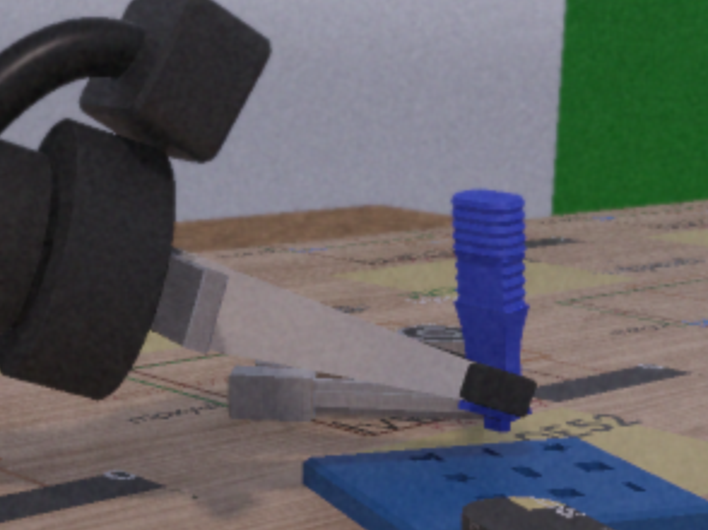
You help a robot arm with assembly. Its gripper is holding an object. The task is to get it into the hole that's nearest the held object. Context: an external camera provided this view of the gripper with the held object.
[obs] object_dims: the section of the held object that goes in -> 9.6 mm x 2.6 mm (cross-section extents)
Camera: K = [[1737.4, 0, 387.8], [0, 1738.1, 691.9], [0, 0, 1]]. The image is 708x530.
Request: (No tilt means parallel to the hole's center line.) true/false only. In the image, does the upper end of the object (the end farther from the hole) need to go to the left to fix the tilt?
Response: false
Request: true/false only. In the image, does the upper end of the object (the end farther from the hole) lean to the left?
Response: true
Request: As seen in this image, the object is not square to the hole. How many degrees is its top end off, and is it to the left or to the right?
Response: 5 degrees, to the left
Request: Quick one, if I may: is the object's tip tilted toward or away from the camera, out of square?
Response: Away
